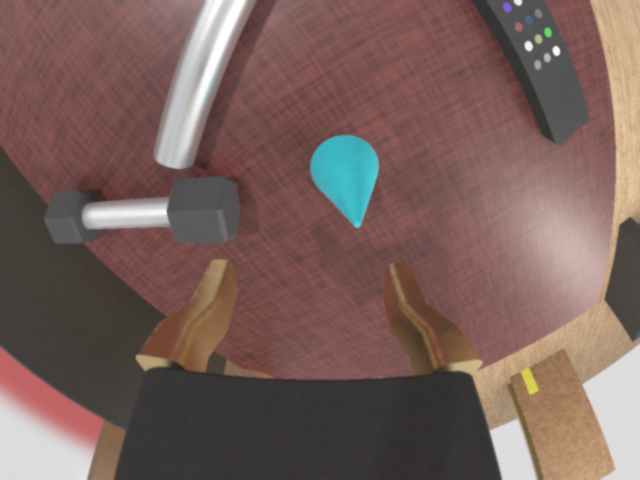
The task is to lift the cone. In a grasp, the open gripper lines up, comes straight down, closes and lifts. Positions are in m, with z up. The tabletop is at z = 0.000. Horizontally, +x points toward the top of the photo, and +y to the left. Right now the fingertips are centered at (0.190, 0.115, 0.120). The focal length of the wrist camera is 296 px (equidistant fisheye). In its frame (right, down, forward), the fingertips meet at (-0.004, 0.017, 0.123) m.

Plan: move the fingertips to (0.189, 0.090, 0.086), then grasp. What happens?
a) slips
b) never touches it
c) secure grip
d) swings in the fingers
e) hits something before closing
b

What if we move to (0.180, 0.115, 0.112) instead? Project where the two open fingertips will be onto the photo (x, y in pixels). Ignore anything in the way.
(242, 280) and (379, 282)

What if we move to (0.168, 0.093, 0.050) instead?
(297, 226) and (393, 229)

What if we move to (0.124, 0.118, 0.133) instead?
(250, 376) and (364, 378)

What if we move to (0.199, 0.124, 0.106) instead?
(220, 240) and (363, 243)
